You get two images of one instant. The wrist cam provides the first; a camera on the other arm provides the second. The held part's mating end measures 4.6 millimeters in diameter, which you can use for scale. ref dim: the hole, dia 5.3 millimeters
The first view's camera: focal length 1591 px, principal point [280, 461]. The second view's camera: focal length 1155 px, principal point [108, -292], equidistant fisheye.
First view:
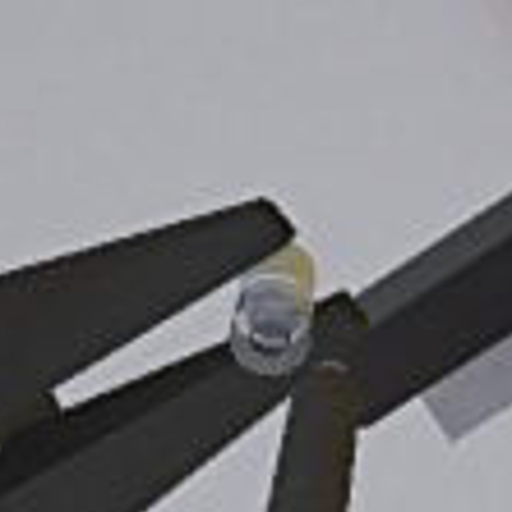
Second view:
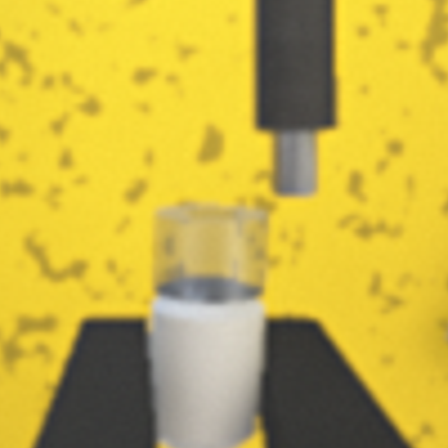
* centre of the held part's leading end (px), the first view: [330, 375]
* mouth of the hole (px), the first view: [270, 338]
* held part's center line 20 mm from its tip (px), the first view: [318, 445]
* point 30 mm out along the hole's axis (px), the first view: [256, 444]
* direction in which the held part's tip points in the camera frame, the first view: [0.10, -0.47, 0.88]
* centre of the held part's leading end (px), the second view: [295, 193]
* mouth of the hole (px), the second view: [211, 213]
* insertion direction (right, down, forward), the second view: [-0.04, 0.96, -0.27]
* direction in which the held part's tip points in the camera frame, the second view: [0.00, 0.97, -0.23]
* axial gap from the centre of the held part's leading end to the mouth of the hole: 1 mm
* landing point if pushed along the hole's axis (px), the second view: [294, 207]
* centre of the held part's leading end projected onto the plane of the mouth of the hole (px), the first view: [330, 370]
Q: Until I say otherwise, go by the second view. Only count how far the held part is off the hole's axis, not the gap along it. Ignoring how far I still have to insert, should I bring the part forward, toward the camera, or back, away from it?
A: I should bring it forward.
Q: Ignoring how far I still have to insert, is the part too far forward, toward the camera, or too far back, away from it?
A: It's too far back.
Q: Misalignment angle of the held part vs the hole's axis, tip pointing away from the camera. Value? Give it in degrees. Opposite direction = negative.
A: 2
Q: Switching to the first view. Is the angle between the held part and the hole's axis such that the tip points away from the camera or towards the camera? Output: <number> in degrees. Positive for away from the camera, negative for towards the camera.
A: 0
